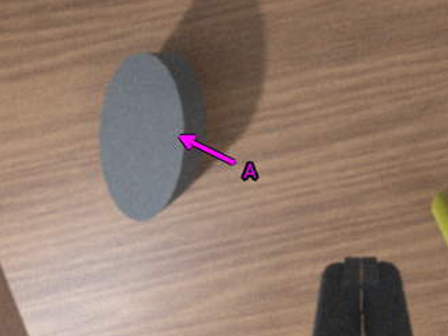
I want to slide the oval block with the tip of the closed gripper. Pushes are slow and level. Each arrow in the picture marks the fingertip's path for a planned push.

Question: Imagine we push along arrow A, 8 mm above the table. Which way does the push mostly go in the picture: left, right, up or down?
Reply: left

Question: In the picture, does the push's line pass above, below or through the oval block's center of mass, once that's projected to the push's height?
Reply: Through it

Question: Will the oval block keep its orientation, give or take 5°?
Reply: Yes.
